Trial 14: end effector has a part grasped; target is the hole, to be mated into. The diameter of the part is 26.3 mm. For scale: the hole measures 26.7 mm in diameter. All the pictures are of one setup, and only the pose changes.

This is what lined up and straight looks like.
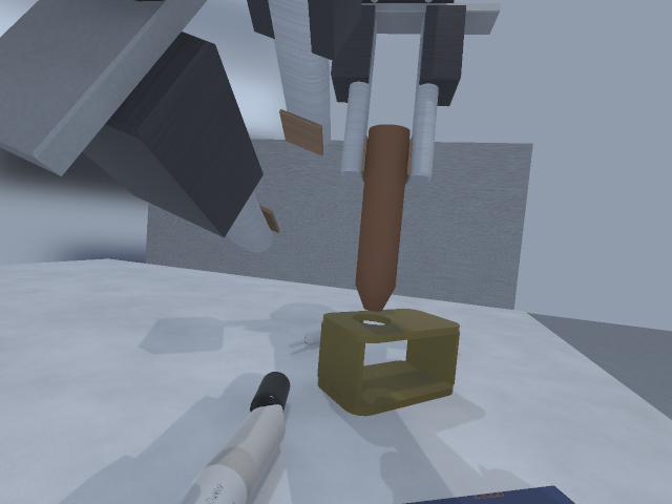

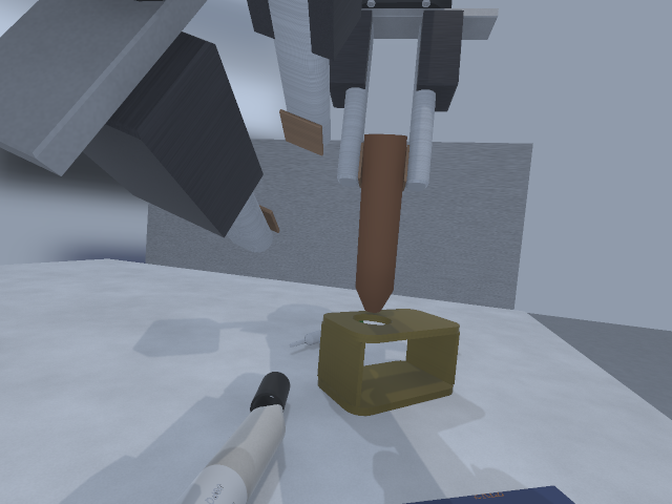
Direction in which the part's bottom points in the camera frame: [-0.04, 0.96, 0.27]

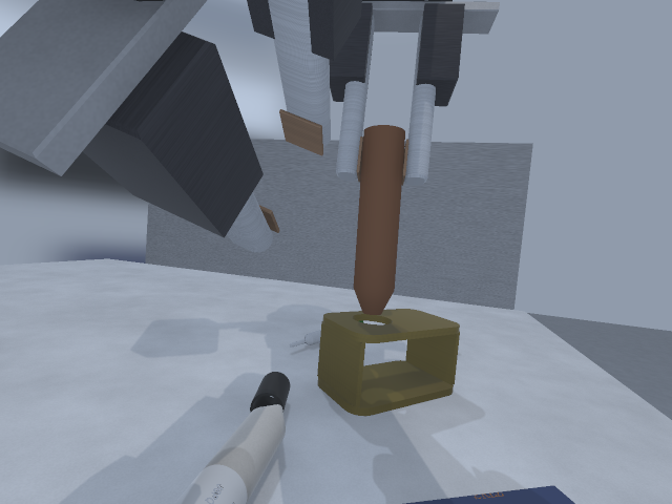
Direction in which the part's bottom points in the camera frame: [-0.07, 1.00, 0.02]

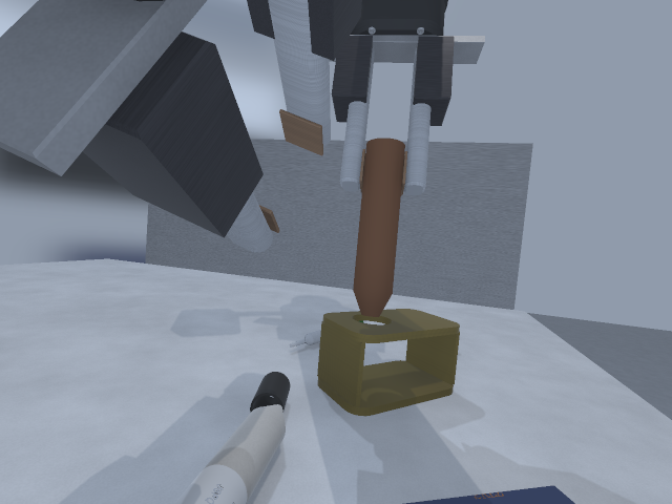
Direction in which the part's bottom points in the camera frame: [-0.10, 0.99, -0.05]

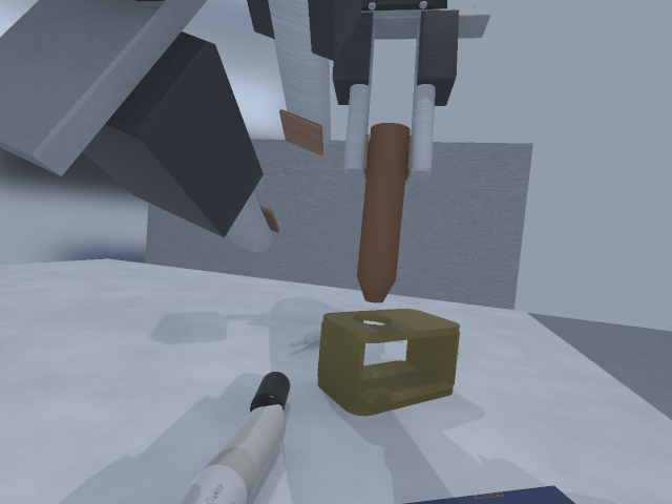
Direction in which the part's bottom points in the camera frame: [-0.09, 1.00, 0.02]

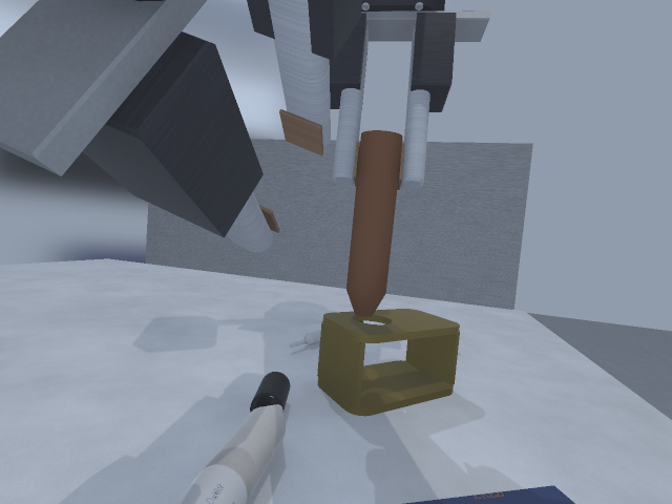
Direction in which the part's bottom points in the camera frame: [-0.09, 0.99, 0.10]

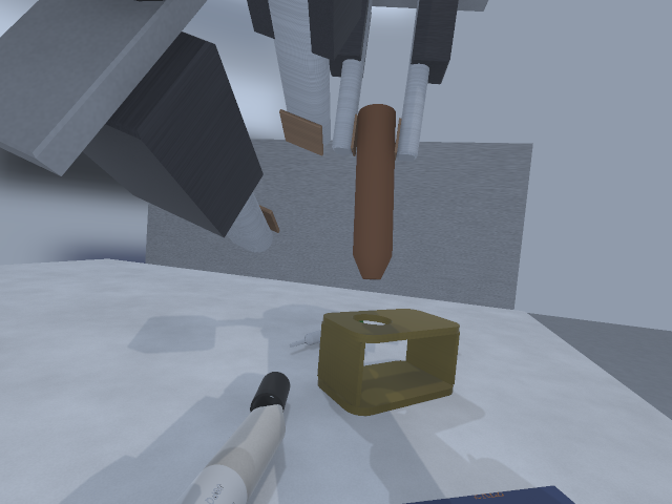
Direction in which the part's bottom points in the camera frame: [-0.04, 0.99, -0.12]

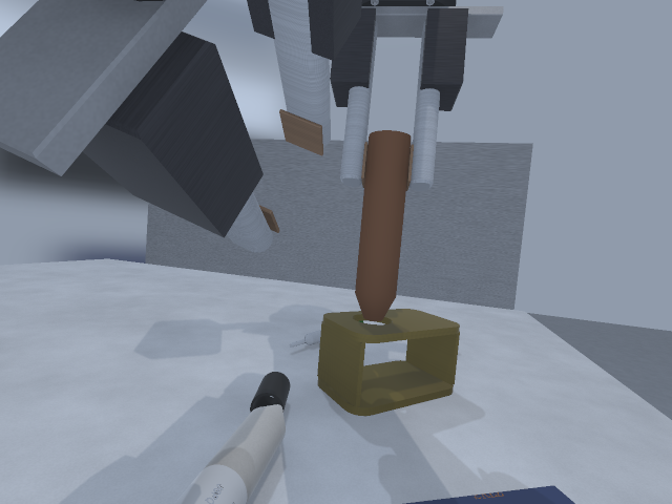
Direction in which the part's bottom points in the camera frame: [-0.08, 0.99, 0.06]
